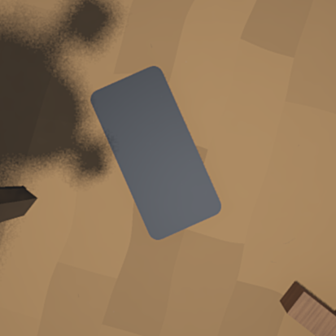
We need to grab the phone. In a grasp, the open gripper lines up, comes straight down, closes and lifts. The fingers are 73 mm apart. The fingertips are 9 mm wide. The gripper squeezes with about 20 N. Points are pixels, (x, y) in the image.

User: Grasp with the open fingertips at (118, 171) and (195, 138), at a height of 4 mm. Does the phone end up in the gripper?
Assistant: Yes.
